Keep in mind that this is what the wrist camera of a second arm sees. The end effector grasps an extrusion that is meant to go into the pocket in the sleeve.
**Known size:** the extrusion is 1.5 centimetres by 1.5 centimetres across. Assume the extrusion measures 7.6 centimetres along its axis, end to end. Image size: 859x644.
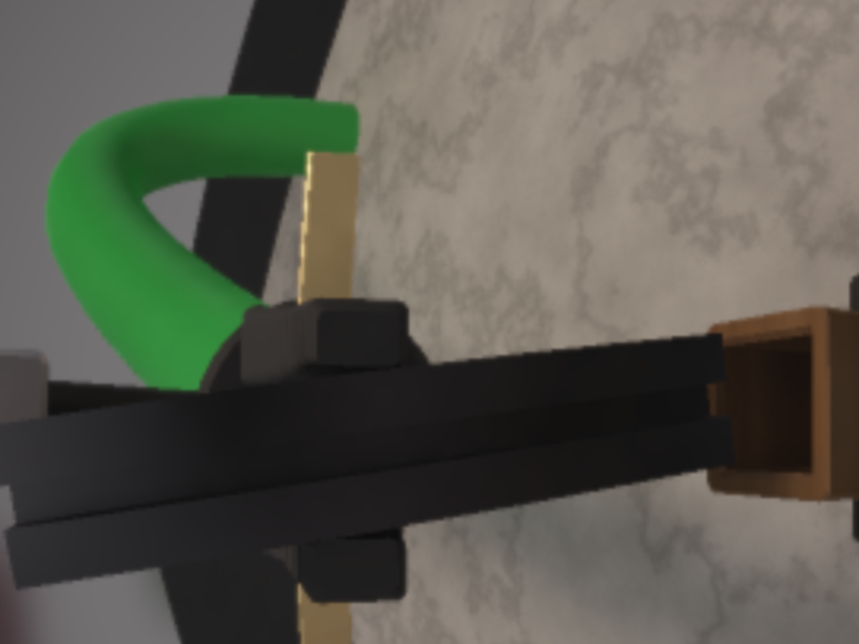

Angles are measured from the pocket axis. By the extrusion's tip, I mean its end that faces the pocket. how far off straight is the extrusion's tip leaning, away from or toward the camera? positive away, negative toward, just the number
-6°
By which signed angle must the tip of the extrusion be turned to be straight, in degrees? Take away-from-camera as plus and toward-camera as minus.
+6°
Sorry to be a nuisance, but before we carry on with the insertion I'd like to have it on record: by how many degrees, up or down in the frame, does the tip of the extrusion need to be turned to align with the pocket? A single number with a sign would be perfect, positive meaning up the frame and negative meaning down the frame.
-8°
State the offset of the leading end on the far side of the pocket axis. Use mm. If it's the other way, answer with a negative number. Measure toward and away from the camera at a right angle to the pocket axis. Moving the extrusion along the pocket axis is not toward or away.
3.8
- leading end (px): [694, 398]
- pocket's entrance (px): [761, 405]
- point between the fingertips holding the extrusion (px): [356, 453]
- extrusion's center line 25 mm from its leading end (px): [496, 427]
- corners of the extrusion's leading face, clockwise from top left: [657, 341], [721, 332], [735, 464], [670, 456]
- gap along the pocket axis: 7.4 mm
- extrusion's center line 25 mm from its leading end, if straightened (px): [503, 393]
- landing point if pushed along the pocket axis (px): [741, 400]
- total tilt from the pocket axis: 10°
